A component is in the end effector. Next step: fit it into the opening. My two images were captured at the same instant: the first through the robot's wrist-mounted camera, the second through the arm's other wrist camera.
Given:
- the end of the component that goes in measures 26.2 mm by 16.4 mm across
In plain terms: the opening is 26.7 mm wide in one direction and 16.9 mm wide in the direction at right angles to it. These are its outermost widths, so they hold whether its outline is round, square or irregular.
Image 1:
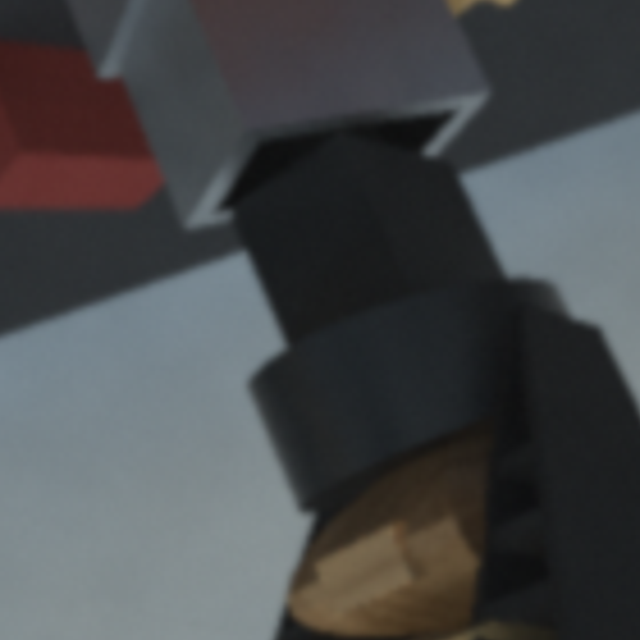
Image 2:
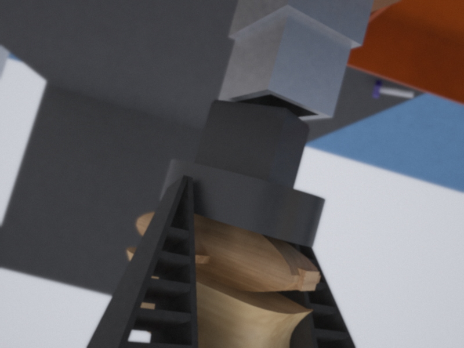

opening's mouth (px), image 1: (338, 160)
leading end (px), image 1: (345, 181)
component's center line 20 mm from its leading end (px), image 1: (414, 333)
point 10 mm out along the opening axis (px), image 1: (371, 236)
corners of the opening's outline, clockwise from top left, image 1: (259, 139), (462, 107), (401, 177), (211, 214)
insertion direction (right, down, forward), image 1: [-0.40, -0.89, 0.20]
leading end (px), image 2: (261, 112)
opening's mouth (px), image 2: (271, 108)
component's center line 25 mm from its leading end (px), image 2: (239, 191)
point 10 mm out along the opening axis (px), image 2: (262, 140)
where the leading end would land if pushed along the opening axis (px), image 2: (263, 106)
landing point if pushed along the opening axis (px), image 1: (340, 168)

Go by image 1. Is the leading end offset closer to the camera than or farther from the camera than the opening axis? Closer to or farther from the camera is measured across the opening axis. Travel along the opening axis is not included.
farther

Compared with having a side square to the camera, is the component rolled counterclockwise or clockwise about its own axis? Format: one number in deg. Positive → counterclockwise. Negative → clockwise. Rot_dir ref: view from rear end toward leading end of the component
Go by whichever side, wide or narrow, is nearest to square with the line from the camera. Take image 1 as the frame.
26

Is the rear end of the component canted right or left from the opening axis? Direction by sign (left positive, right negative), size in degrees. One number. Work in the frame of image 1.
-1

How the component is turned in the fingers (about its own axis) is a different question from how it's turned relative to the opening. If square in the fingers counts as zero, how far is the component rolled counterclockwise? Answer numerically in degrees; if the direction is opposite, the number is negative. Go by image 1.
-26

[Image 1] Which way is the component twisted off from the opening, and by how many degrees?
Clockwise, 30°

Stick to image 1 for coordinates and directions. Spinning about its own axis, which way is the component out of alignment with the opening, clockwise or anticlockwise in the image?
It's out clockwise.

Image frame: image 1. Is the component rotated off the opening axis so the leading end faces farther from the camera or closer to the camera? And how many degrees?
0°
